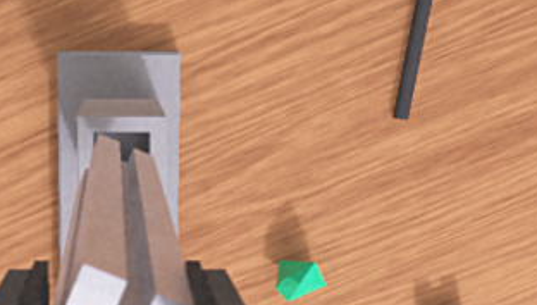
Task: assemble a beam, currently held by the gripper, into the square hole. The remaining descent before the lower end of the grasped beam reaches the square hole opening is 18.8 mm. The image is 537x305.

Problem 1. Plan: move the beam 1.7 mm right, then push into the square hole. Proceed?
Not yet. Turn the beam 23° counterclockwise, as seen from its rear end. Then make that move, and push it straight in.
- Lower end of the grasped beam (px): (115,172)
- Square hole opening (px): (121,160)
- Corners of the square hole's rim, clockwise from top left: (92,131), (151,131), (150,189), (92,189)
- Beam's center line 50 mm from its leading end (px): (115,208)
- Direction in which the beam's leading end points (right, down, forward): [-0.01, -0.24, 0.97]
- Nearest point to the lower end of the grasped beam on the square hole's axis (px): (122,170)
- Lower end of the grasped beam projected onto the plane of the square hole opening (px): (115,161)
